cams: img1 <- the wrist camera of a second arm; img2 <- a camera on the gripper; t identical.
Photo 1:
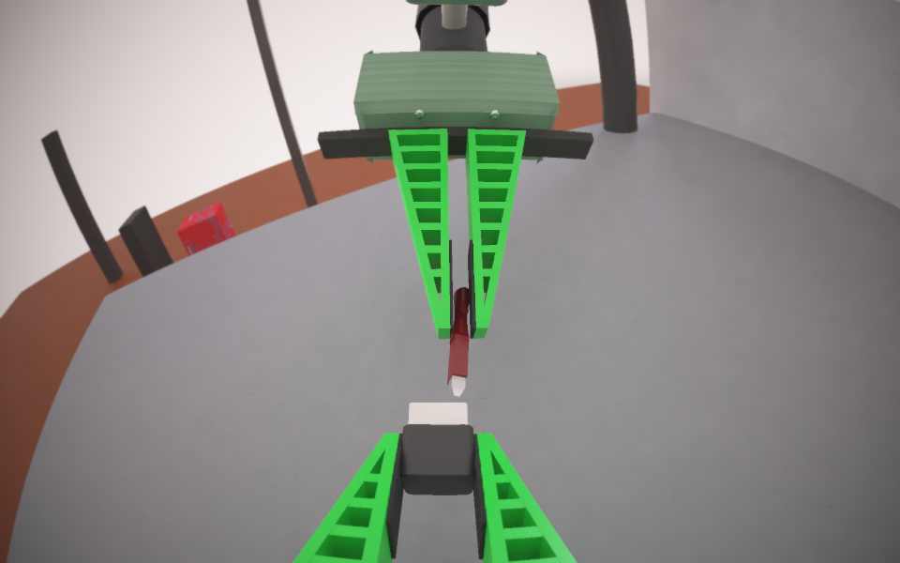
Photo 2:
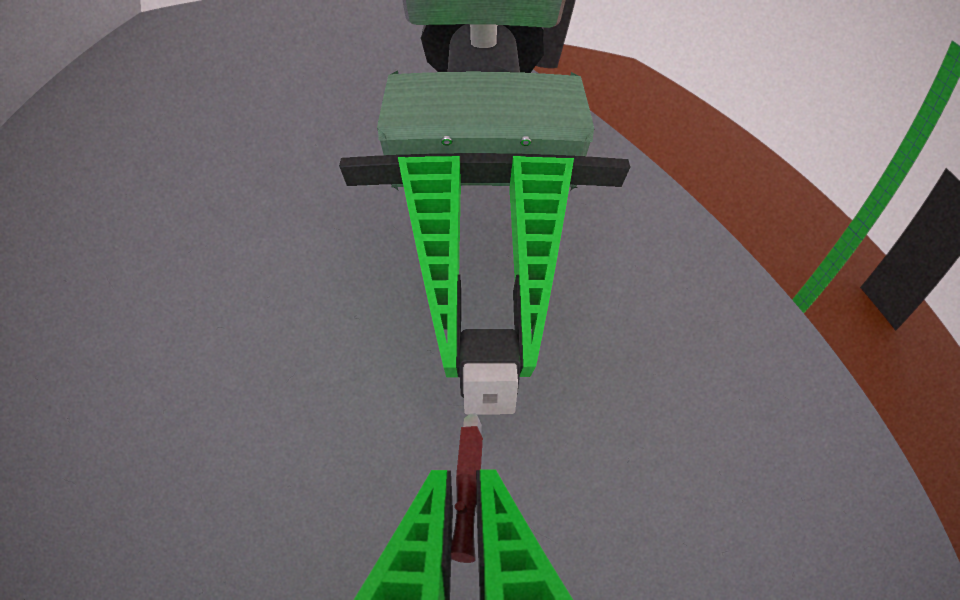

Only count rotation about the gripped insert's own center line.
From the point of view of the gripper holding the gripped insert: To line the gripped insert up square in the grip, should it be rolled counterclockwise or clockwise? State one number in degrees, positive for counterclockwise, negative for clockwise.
-15
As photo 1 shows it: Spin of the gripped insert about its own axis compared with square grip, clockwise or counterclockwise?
Clockwise
